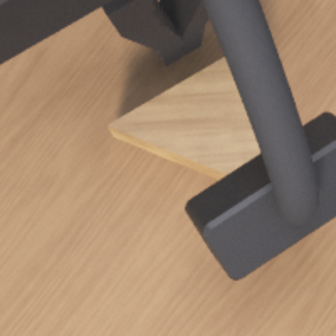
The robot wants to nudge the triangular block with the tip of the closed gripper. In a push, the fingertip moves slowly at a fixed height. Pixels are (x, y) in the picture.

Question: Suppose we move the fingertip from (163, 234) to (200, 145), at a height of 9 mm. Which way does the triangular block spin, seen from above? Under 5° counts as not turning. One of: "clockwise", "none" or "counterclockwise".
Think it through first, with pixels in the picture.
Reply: In the picture, it goes mostly up.
The center of mass is at (208, 124).
The push's line passes through the center of mass.
Pushing up, through the center of mass, slides it with almost no turn.
Answer: none
